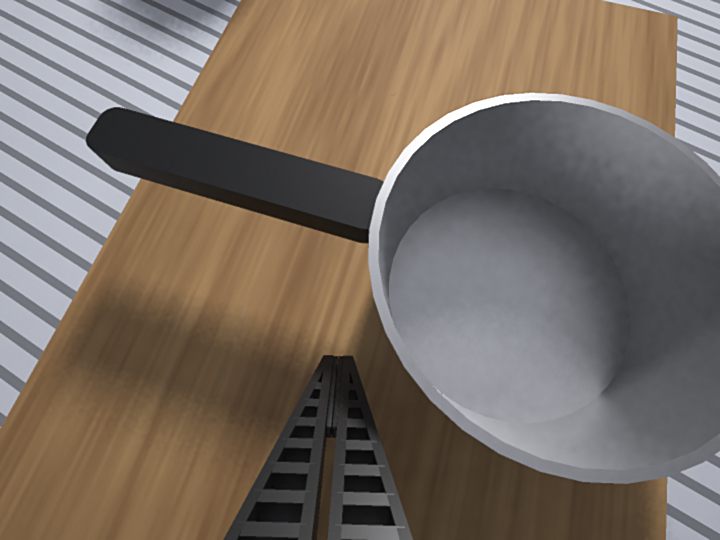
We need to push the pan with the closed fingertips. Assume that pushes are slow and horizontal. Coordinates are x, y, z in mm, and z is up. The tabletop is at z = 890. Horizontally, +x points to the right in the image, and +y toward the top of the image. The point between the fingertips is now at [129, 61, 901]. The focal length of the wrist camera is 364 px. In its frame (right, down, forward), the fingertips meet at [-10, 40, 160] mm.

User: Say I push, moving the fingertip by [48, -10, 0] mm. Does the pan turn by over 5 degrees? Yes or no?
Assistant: Yes
